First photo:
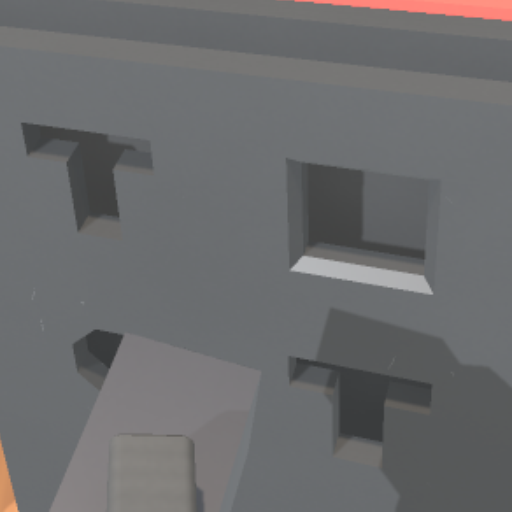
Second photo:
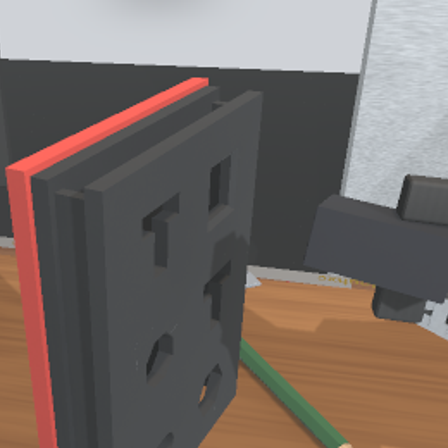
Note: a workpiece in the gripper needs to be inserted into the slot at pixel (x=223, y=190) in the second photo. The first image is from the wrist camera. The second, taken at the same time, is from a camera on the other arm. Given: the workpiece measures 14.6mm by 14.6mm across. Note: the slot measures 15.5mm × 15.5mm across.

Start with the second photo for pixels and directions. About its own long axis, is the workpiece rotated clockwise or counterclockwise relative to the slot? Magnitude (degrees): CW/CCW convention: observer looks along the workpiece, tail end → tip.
Clockwise, 9°
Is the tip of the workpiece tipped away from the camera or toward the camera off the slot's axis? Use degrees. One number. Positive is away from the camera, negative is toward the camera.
-3
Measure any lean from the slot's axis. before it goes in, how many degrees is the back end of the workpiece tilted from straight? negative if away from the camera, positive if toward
-3°
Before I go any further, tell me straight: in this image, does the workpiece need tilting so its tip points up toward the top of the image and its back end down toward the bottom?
No
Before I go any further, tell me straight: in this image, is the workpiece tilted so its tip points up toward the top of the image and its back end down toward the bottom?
Yes
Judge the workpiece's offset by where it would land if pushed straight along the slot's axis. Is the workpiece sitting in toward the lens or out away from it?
in
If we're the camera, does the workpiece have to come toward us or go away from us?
away from us
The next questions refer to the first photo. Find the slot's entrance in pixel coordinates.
(361, 227)
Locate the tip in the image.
(189, 390)
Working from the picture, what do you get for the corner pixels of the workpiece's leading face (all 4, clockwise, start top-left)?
(126, 329), (262, 368), (248, 448), (123, 410)
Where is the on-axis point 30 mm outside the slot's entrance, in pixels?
(305, 413)
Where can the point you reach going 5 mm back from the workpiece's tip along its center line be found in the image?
(175, 429)
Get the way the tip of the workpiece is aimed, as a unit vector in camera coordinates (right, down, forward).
[0.31, -0.61, 0.73]
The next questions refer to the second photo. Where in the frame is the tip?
(317, 228)
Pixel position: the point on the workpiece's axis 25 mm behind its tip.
(424, 256)
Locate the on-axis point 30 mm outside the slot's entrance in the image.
(331, 210)
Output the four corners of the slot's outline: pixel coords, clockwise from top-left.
(213, 171), (236, 154), (232, 206), (210, 226)
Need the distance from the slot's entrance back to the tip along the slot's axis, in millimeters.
30.4 mm
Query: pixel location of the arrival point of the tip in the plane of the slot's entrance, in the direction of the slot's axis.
(203, 205)
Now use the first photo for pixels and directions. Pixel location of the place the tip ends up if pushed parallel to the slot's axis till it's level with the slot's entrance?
(262, 211)
